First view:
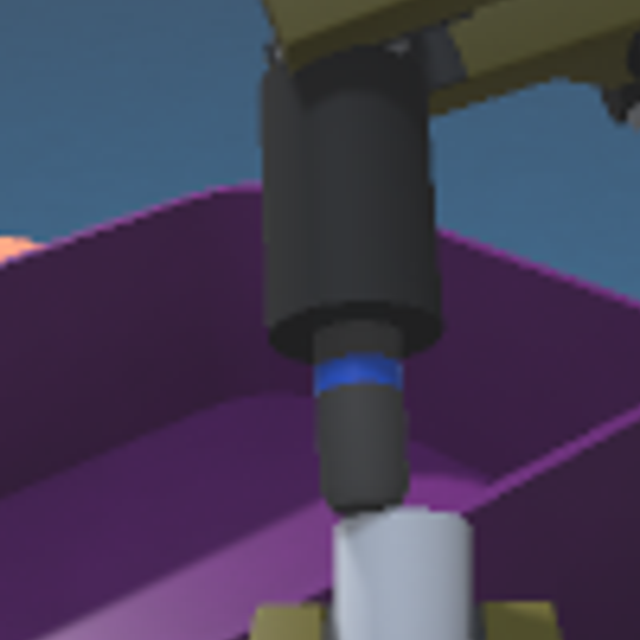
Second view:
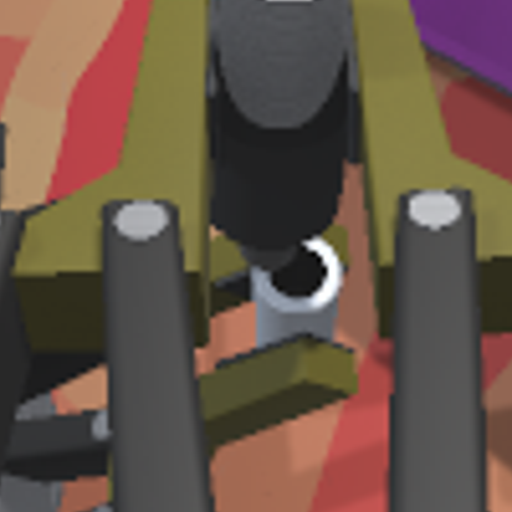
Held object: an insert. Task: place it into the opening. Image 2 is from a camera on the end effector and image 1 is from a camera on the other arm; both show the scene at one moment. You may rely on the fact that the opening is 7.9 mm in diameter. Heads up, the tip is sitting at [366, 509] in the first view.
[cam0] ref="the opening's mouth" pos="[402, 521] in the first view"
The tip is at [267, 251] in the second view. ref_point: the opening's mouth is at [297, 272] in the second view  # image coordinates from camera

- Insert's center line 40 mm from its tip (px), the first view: [343, 93]
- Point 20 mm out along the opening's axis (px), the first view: [399, 306]
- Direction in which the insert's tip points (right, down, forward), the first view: [0.08, 0.96, -0.26]
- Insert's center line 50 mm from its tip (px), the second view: [281, 42]
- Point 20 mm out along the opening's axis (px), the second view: [299, 209]
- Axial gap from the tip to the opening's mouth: 0.3 mm
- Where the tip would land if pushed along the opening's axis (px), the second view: [267, 252]
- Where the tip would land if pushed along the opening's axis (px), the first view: [366, 513]
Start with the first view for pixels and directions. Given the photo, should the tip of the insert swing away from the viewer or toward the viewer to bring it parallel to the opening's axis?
Away
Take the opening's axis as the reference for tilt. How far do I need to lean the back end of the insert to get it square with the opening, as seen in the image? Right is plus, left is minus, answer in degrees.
3°
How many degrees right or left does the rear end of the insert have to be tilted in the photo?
3° right.
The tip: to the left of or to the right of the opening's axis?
Left
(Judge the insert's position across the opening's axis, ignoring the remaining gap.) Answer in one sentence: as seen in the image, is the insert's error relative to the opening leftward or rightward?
Its error is leftward.
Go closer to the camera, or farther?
Farther.
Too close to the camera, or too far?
Too close.
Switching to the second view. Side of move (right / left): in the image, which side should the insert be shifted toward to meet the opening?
Right
